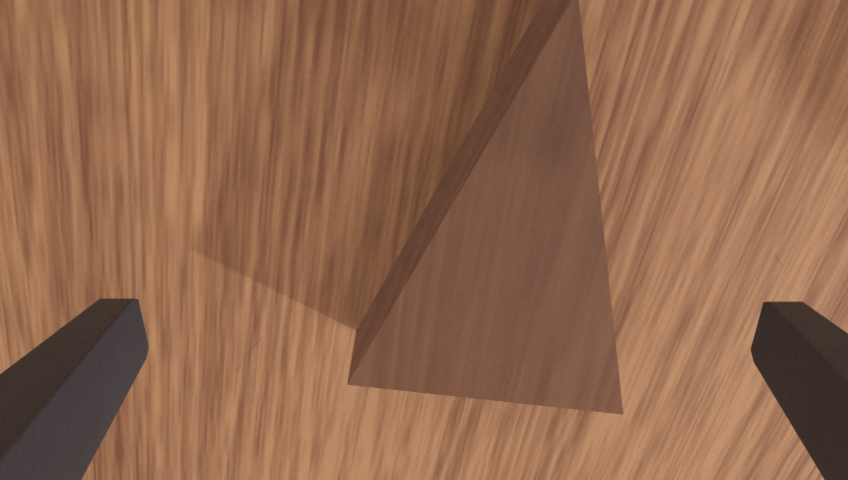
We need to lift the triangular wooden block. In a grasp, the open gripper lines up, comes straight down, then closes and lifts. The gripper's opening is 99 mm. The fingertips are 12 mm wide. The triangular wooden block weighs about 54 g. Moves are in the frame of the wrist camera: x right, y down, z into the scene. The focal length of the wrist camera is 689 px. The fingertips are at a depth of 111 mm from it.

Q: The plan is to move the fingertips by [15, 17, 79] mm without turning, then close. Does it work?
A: Yes.

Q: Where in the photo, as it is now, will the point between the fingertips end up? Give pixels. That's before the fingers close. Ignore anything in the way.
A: [494, 351]

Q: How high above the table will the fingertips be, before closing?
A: 10 mm
